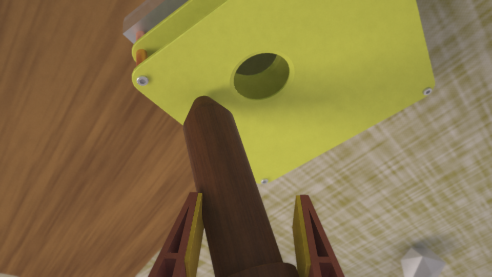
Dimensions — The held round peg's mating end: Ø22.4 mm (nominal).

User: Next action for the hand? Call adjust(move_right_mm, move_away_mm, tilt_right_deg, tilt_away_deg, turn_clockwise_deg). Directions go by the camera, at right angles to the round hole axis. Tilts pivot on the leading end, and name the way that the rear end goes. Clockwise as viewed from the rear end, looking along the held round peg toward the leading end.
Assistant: adjust(29.5, 0.3, -2, -5, 0)
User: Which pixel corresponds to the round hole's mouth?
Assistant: [262, 79]
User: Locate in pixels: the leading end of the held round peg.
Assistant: [202, 102]
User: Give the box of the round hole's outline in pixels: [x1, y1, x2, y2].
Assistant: [234, 53, 290, 101]
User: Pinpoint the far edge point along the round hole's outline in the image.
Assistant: [266, 99]
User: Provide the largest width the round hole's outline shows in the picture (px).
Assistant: 58 px
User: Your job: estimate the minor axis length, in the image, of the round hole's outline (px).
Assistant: 45 px
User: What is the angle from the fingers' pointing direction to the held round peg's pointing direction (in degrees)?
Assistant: 26°
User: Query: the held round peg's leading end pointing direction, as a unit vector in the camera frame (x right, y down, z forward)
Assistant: [-0.27, -0.76, 0.59]
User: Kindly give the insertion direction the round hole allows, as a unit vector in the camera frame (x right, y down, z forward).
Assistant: [-0.22, -0.72, 0.66]
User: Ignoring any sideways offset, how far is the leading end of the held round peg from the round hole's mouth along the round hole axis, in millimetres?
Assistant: 4.1 mm
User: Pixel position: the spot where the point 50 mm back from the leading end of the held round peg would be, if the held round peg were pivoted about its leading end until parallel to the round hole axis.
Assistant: [221, 193]
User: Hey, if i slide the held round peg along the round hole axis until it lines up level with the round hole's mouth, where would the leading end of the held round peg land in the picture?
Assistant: [201, 97]
